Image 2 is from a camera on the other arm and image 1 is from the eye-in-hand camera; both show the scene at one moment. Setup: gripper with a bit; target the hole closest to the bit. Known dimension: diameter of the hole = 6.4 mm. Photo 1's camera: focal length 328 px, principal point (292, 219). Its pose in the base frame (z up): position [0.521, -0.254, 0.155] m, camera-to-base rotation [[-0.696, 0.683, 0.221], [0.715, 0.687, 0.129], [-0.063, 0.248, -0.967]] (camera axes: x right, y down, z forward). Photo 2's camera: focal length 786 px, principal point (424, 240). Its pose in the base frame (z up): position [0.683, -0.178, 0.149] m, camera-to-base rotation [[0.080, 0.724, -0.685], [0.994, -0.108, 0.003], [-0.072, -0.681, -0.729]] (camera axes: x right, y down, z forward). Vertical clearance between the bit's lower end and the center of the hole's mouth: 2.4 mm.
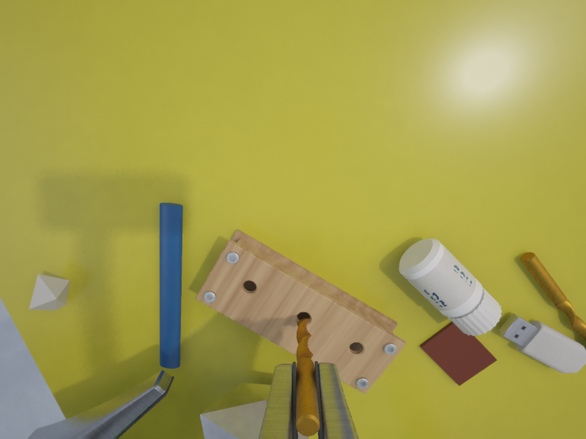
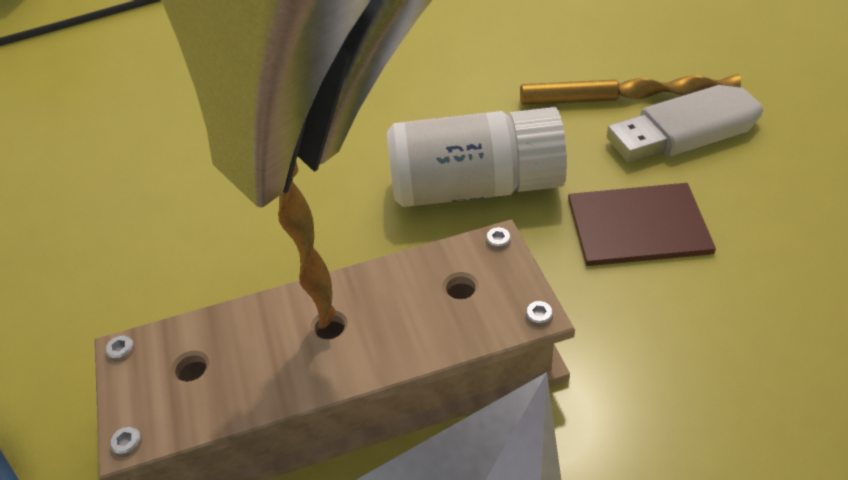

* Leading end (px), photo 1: (303, 321)
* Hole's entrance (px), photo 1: (303, 318)
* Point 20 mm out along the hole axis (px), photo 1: (301, 345)
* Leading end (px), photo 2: (327, 317)
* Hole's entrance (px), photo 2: (329, 324)
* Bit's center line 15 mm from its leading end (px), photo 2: (309, 263)
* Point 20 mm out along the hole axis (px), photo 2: (312, 261)
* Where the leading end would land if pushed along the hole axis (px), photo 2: (328, 324)
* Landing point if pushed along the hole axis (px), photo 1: (303, 318)
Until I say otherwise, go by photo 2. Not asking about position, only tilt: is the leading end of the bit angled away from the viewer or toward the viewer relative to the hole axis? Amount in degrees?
8° toward
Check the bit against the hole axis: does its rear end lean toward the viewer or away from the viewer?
Away
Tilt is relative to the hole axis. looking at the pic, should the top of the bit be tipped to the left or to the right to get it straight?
right
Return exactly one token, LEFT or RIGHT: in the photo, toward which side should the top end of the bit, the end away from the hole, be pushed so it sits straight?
RIGHT
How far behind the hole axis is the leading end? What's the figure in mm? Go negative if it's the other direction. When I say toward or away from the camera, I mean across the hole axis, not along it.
0.0
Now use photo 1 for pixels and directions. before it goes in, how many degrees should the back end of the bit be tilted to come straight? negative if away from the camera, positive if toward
-8°
